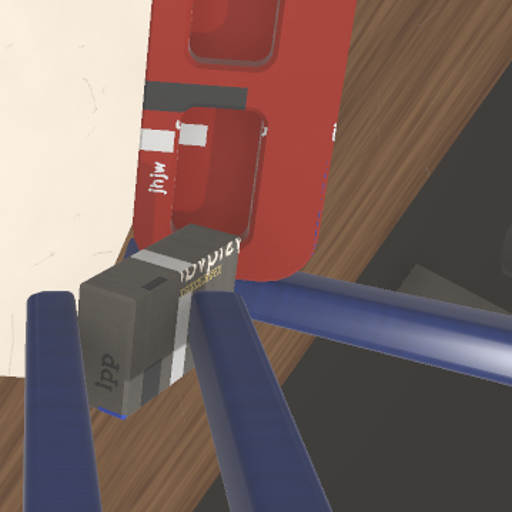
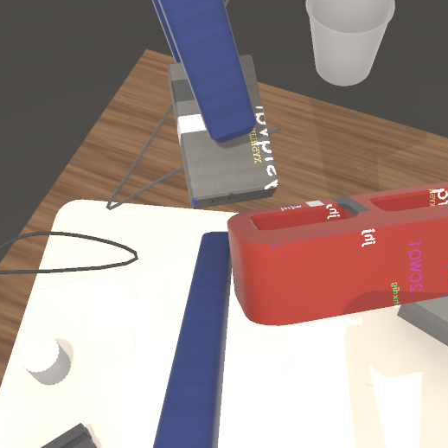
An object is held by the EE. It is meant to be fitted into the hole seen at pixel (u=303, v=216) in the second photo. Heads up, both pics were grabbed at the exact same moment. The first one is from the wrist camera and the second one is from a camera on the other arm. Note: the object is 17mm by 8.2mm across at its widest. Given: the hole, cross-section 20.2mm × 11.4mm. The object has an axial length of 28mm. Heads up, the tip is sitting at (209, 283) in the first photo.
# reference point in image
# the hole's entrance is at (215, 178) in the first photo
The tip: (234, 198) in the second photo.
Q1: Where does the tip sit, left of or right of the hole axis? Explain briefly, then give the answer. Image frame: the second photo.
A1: Tip at (234, 198), hole at (303, 216)
Gap along the axis ≈ 5.8 mm
Pushed straight in, it lands at (237, 226)
Its miss has a component of 66.7 px left
Scale that way ≈ 4.94 px/mm
Offset = 66.7 / 4.94 = 13.5 mm
Answer: left

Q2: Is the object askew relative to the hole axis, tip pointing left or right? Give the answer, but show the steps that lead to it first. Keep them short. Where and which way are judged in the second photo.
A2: Tip at (234, 198)
10 mm back along its center line: (225, 151)
If it were straight, that would be at (229, 148)
The difference has a component of 5.4 px left
At about 5.08 px/mm, that's 5.4 / 5.08 = 1.1 mm
Its tail end leans asin(1.1 / 10) = 6° that way, so its tip points right
Answer: right

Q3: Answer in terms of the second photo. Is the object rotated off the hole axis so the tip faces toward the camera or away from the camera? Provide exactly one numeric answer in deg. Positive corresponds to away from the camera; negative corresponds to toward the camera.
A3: -27

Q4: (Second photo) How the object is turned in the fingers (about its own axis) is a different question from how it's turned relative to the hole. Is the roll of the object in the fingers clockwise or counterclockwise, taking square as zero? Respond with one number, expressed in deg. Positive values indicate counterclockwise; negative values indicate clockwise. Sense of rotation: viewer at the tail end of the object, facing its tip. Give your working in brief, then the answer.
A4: Across its tip, its midline runs from (194, 205) to (274, 192)
Square in the fingers, that would run from (194, 204) to (274, 192)
So it's rolled about 1° clockwise
Answer: -1

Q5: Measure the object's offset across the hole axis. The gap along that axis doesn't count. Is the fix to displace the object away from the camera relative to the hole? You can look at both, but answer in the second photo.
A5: Yes

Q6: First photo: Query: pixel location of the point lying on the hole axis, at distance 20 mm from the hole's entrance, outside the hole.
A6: (213, 225)

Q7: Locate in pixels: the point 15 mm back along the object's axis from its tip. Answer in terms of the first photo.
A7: (155, 317)

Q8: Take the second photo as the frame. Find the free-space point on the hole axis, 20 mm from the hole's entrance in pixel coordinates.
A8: (296, 118)

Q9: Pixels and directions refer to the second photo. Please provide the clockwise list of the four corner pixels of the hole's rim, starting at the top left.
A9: (250, 216), (341, 203), (360, 215), (261, 230)

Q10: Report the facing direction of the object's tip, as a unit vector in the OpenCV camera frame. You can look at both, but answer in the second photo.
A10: [0.20, 0.96, -0.20]

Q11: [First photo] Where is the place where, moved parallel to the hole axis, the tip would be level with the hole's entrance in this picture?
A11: (209, 268)

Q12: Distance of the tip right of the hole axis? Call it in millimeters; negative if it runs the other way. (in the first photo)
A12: -0.4

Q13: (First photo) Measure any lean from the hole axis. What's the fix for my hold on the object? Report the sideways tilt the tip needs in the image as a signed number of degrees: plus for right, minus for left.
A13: -27°

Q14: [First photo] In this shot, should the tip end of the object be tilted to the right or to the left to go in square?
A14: It should be tilted to the left.
